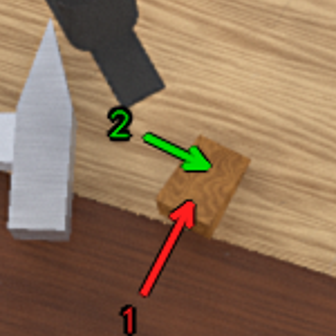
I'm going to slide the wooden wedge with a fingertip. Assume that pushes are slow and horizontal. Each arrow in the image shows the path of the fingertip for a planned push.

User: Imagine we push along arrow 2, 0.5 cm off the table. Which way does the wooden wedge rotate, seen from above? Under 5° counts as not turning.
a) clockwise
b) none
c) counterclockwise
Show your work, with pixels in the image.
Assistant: The push goes from (147, 137) to (205, 165).
In the image, it goes mostly right.
The center of mass is at (198, 192).
The push's line passes above the center of mass.
Pushing right, above the center of mass, turns it clockwise.
Answer: a
